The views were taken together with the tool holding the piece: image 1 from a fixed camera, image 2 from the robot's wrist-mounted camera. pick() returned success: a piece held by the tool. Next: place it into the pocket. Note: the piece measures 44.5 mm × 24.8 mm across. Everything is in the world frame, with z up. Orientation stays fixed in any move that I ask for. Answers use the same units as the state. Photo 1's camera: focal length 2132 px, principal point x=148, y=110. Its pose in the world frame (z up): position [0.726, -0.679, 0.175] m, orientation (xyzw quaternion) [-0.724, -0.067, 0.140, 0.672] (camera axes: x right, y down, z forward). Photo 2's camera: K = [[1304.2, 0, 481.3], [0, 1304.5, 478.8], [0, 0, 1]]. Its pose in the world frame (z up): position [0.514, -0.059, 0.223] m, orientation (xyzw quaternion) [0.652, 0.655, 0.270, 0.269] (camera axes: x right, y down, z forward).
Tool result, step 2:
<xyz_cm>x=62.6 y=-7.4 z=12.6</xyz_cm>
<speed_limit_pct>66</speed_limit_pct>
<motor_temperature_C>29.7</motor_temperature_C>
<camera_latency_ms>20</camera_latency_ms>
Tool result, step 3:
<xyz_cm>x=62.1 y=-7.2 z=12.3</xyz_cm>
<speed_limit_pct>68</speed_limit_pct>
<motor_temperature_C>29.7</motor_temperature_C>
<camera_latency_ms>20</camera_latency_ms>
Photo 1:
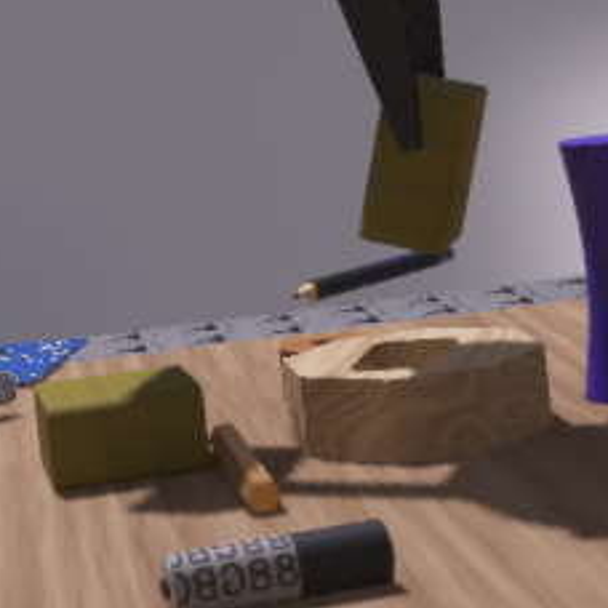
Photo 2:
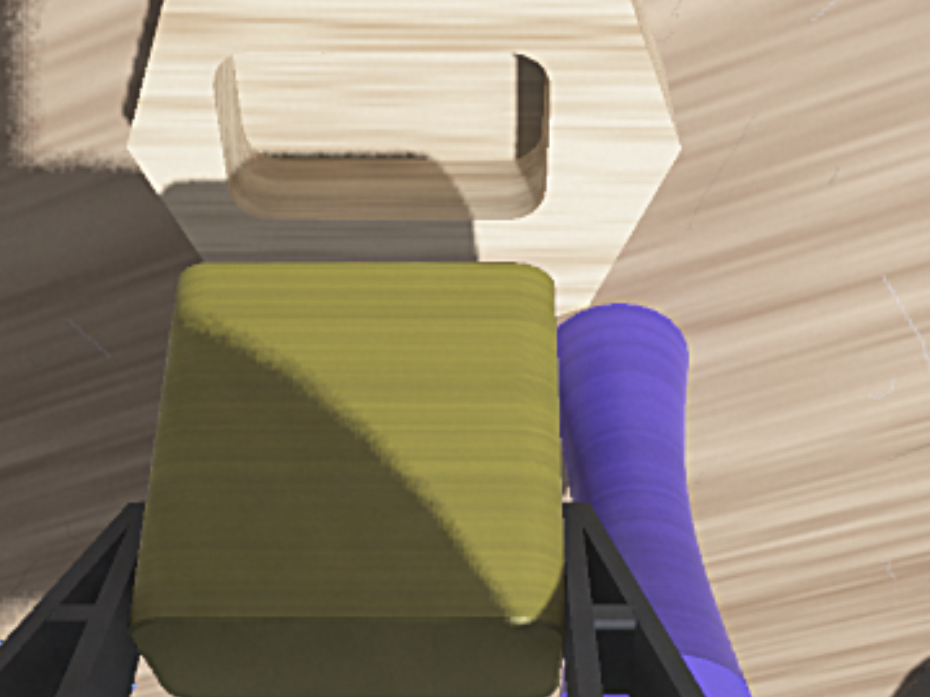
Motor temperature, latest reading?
29.7 C
